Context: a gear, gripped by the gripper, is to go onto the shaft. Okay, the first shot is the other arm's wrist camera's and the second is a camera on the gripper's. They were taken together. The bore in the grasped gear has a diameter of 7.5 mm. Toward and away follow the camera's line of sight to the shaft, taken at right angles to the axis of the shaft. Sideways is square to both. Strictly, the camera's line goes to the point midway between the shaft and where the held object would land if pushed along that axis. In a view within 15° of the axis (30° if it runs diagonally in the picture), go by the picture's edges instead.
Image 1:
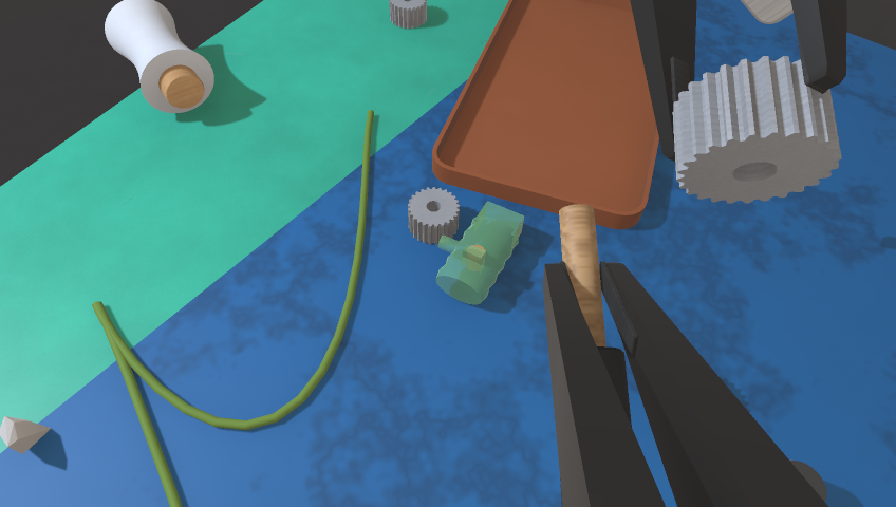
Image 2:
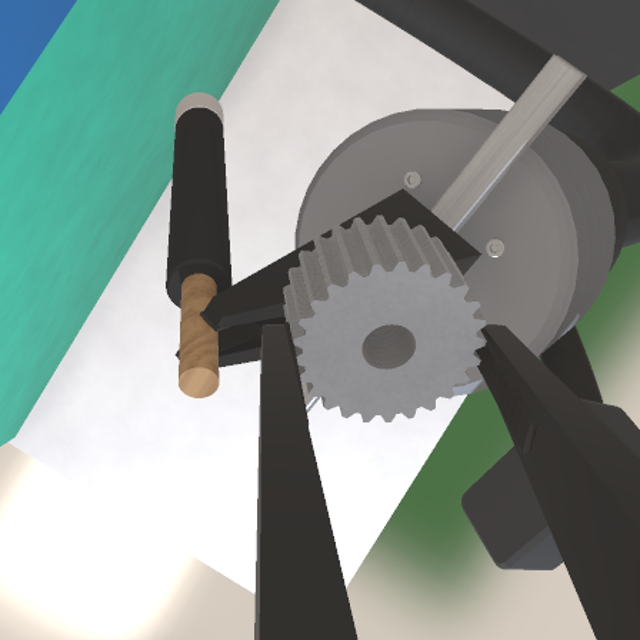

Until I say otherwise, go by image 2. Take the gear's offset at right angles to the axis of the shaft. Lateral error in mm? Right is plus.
29 mm

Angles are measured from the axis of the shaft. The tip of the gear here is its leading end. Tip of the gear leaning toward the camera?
No

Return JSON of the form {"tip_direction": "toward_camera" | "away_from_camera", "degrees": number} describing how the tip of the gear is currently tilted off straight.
{"tip_direction": "away_from_camera", "degrees": 6}

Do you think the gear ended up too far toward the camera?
Yes

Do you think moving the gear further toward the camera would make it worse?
Yes

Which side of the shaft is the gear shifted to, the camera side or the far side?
The camera side, 15 mm.
